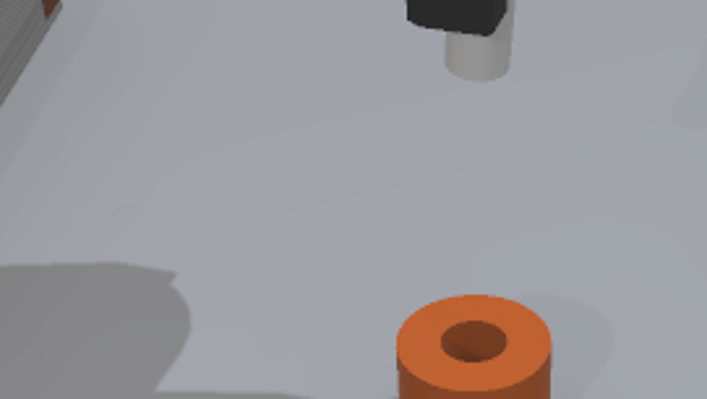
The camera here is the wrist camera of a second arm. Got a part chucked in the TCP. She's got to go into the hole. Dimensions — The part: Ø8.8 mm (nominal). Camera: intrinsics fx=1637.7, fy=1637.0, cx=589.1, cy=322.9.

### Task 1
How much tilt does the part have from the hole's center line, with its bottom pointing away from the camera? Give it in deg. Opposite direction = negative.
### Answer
7
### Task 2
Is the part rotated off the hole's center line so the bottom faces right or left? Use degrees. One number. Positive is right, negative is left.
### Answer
-4
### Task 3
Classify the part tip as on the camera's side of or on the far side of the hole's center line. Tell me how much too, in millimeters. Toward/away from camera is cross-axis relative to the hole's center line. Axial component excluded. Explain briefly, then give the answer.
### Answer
Bottom at [477, 62], hole at [473, 341]
Gap along the axis ≈ 44.5 mm
Pushed straight in, it lands at [481, 324]
Its miss has a component of 16.6 px away from the camera
Scale that way ≈ 4.16 px/mm
Offset = 16.6 / 4.16 = 4.0 mm
Answer: 4.0 mm to the far side
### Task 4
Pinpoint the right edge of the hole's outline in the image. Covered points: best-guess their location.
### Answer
[507, 340]
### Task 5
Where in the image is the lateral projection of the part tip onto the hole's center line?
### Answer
[468, 77]
